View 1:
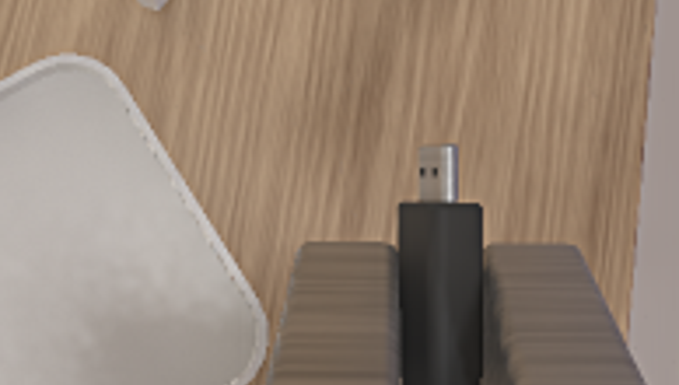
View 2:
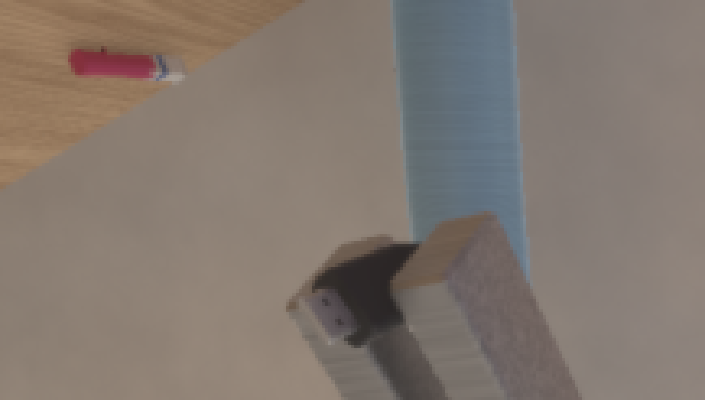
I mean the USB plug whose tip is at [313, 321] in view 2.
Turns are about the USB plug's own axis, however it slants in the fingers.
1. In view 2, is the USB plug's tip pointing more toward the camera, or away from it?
Toward

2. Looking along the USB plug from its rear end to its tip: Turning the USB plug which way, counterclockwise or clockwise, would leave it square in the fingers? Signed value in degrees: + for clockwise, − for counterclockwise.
-21

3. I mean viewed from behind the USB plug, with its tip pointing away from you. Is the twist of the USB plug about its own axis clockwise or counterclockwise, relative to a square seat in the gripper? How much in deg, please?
21° clockwise

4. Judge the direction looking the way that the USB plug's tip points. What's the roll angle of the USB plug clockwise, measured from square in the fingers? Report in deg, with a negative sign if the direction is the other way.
21
